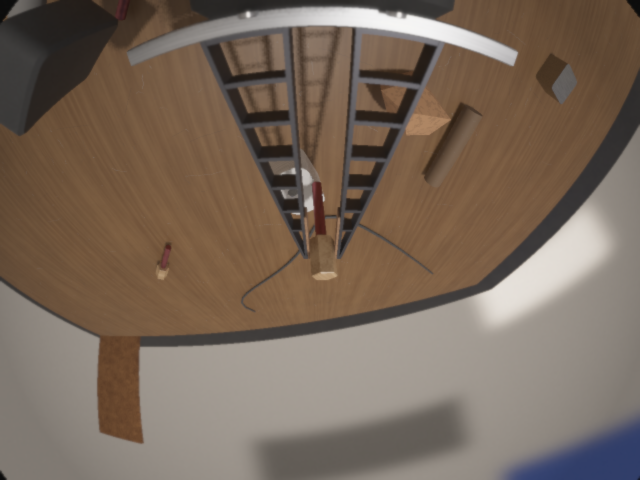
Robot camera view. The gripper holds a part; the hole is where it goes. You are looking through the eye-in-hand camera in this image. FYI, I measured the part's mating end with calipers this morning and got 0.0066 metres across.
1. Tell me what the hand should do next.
Swing the part's back end 6.2° right and 8.1° to the near side, pivoting on its leading end. Shift the part 17 mm left and 4 mm to the far side. Then push it straight in.
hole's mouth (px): (292, 192)
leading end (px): (316, 184)
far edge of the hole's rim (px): (293, 196)
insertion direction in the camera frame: [-0.18, -0.83, 0.53]
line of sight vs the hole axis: 43.9°
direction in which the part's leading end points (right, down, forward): [-0.08, -0.91, 0.41]
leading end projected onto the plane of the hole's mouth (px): (316, 183)
